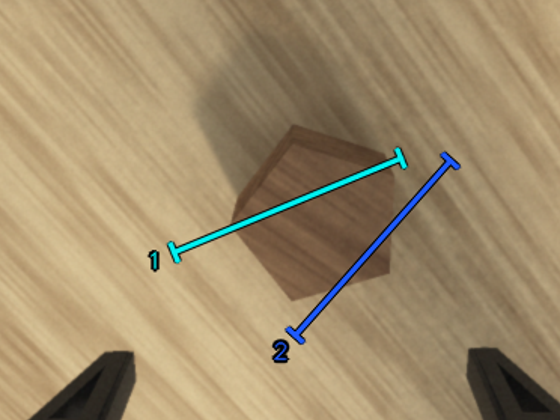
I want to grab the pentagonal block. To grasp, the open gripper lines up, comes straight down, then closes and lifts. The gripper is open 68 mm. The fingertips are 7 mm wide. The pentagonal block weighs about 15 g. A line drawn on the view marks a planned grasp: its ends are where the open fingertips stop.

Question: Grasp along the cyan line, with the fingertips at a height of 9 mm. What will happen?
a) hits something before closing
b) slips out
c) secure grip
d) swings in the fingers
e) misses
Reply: c
